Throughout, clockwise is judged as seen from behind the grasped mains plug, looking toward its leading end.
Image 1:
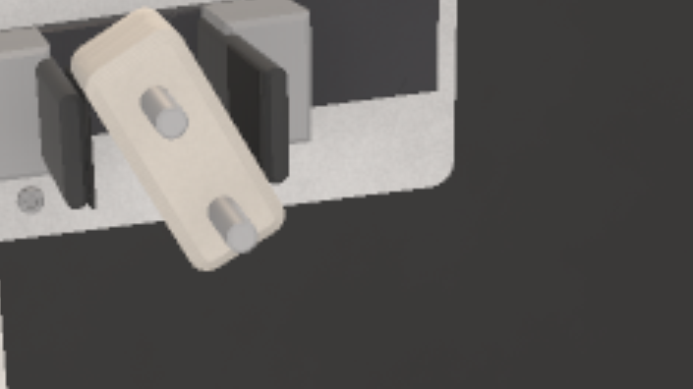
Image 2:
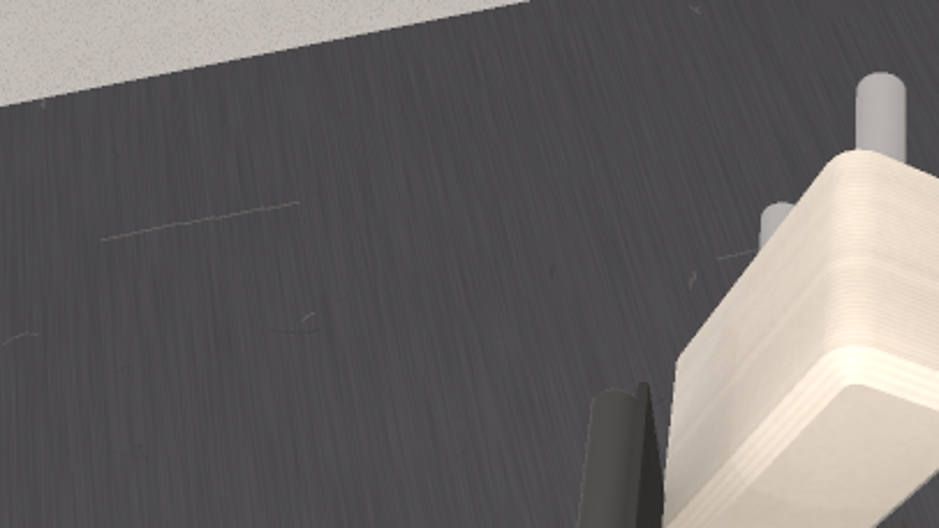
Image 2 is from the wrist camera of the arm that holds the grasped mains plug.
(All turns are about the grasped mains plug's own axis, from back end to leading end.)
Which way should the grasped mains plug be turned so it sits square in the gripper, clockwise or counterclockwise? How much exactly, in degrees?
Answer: Counterclockwise, 28 degrees
